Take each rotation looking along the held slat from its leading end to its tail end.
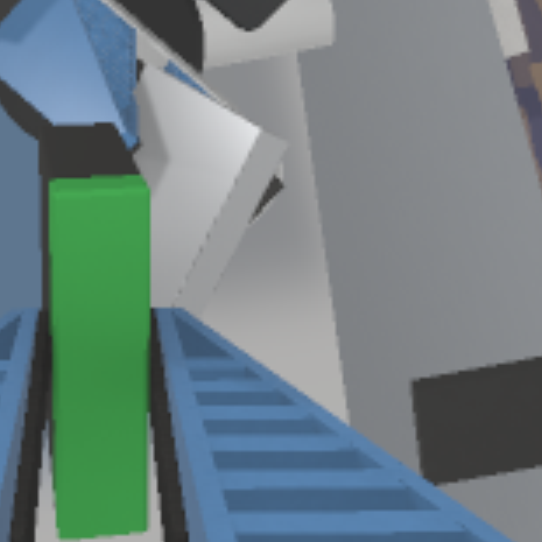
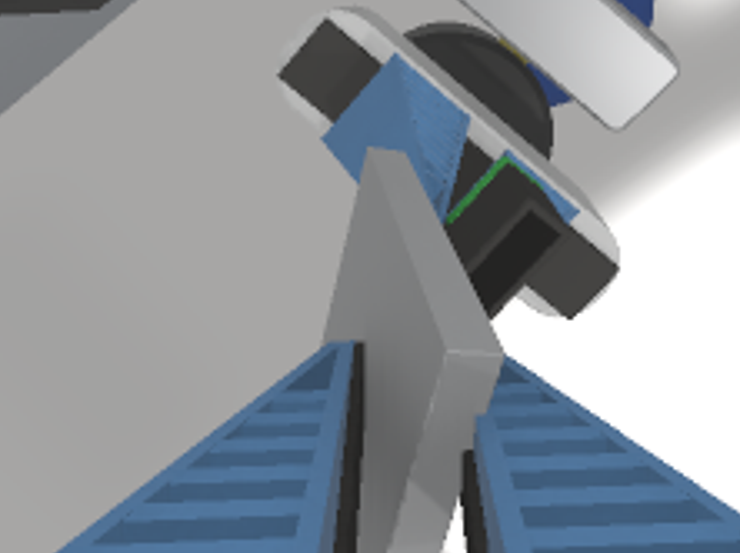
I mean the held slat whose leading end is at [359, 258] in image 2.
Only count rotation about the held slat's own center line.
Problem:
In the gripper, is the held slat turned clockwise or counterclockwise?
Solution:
counterclockwise
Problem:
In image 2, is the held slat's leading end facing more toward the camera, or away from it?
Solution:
away
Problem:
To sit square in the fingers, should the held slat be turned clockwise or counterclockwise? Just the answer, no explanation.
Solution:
clockwise
